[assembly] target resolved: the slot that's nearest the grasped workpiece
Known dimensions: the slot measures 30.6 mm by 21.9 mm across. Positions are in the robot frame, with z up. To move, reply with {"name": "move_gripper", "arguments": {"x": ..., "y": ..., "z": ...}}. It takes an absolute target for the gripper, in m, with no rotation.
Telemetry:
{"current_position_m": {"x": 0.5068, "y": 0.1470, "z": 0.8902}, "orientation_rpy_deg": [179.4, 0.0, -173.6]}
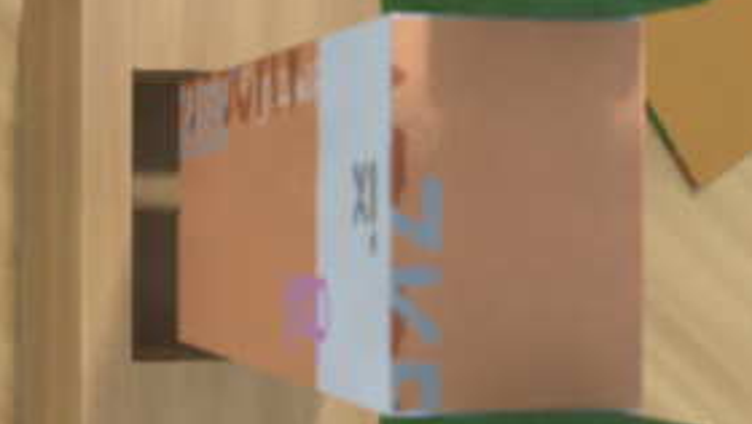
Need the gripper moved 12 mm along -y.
{"name": "move_gripper", "arguments": {"x": 0.5068, "y": 0.1350, "z": 0.8902}}
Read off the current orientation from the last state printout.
[179.4, 0.0, -173.6]
